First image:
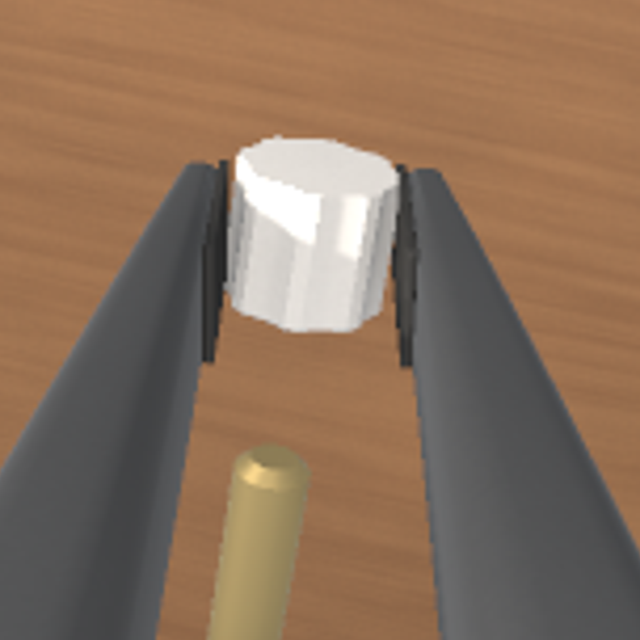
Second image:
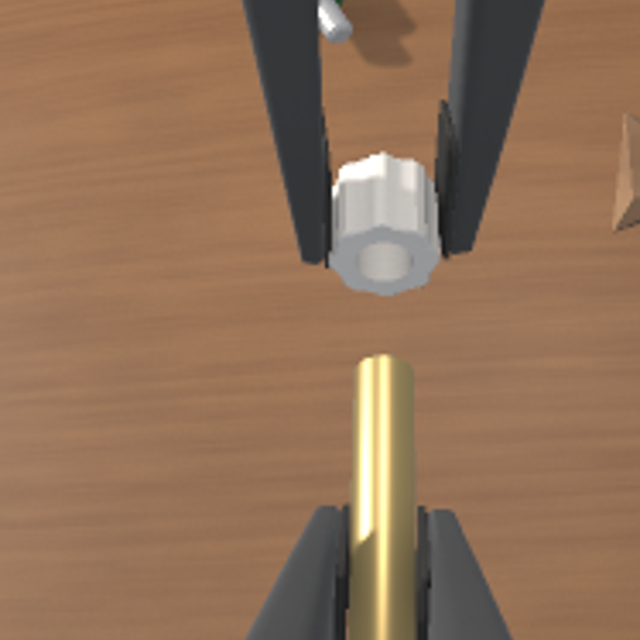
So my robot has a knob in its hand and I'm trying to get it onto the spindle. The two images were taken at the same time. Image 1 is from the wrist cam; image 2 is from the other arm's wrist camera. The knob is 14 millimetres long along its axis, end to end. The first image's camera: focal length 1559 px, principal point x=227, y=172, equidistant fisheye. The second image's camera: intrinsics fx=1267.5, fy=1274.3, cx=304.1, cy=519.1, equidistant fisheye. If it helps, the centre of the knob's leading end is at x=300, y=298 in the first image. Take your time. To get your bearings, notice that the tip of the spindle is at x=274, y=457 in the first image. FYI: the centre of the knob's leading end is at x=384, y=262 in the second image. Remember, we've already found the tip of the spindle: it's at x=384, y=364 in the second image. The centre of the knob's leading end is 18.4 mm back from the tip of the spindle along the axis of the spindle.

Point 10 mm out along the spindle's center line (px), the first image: x=288, y=373
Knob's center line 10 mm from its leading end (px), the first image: x=315, y=206
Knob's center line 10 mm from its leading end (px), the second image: x=384, y=211
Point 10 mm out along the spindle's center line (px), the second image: x=384, y=307
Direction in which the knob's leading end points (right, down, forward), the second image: [-0.04, 0.87, -0.49]
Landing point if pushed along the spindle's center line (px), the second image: x=384, y=365
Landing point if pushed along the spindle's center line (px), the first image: x=274, y=456

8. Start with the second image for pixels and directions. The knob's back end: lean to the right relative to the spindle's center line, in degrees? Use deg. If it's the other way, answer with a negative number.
0
